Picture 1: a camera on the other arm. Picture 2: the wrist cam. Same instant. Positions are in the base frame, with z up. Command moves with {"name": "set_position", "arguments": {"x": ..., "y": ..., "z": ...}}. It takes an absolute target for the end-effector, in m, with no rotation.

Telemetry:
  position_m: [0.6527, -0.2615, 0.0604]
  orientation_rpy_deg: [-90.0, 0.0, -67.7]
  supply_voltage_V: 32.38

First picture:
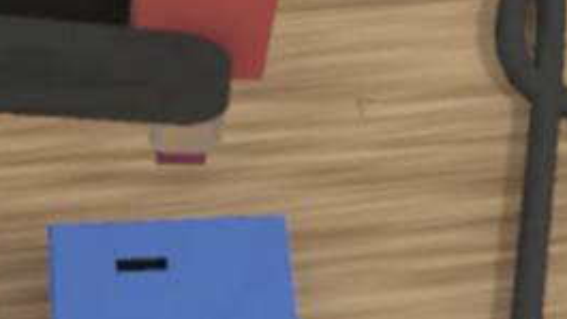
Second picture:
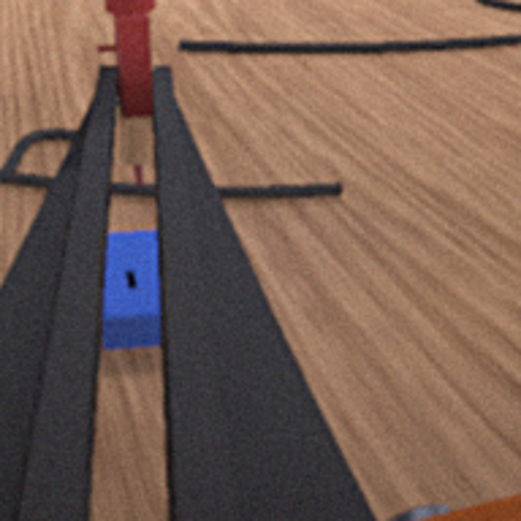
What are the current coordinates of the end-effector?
[0.6527, -0.2615, 0.0604]

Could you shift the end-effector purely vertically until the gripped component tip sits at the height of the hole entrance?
{"name": "set_position", "arguments": {"x": 0.6527, "y": -0.2615, "z": 0.0335}}

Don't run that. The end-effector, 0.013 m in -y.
{"name": "set_position", "arguments": {"x": 0.6527, "y": -0.2745, "z": 0.0604}}
